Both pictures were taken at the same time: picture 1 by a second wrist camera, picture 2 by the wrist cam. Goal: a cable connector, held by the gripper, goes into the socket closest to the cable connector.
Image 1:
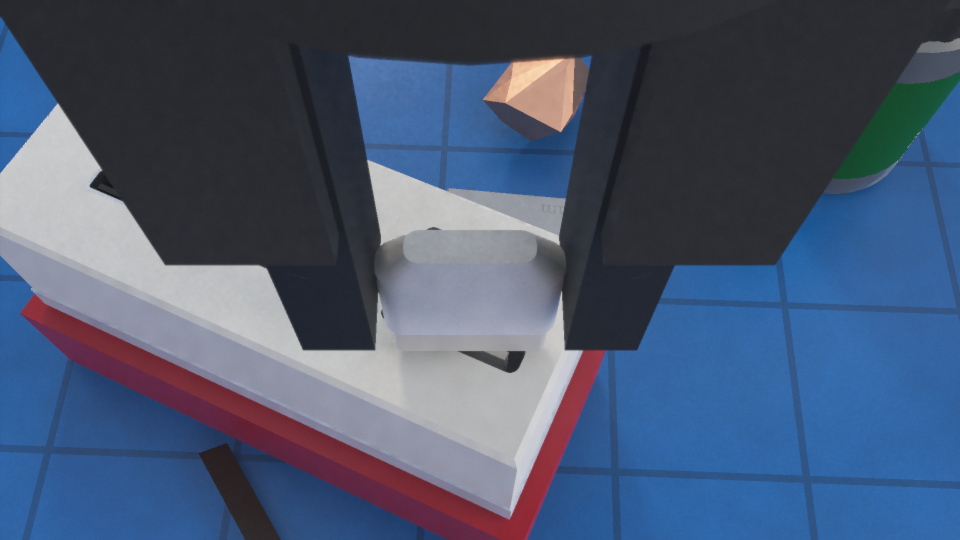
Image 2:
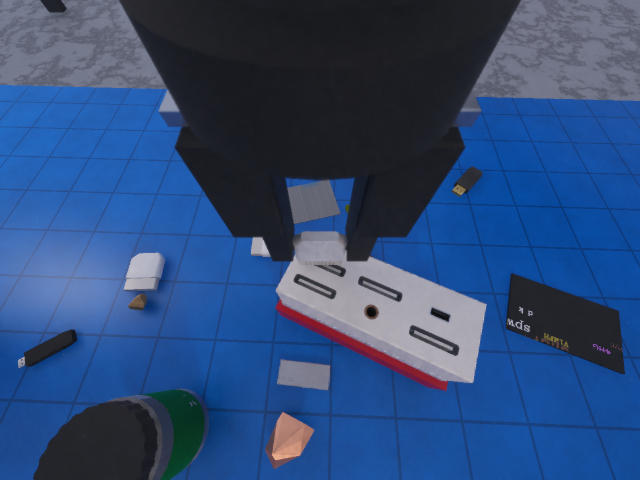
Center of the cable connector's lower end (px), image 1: x=470, y=336
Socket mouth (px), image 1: x=452, y=331
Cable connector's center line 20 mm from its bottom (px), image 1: x=470, y=296
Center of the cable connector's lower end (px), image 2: x=320, y=261
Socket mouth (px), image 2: x=325, y=264
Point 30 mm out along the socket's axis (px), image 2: x=325, y=247
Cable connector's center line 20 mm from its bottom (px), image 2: x=320, y=249
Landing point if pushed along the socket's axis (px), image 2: x=320, y=262
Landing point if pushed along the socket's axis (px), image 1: x=470, y=341
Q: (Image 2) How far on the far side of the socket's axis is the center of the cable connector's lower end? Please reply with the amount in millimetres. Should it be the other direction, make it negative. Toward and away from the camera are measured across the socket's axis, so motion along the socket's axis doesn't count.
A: 2.1
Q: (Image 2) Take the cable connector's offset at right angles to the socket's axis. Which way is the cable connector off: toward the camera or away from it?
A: Away from the camera, 2.1 mm.
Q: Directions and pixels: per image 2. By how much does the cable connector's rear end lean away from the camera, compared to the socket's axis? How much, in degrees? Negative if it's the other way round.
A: 0
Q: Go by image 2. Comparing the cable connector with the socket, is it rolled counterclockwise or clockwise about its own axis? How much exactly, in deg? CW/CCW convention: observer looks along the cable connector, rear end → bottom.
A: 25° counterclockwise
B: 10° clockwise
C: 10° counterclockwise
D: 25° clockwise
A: A
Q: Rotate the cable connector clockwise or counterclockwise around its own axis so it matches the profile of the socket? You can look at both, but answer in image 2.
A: Clockwise
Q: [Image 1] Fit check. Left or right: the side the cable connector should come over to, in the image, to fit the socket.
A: Left
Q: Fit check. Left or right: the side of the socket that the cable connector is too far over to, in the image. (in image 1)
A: Right
